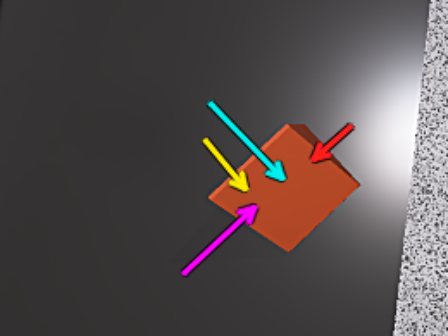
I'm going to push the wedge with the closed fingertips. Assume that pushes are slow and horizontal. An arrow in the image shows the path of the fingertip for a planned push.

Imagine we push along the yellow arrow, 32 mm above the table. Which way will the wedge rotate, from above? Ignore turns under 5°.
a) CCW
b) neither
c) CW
a
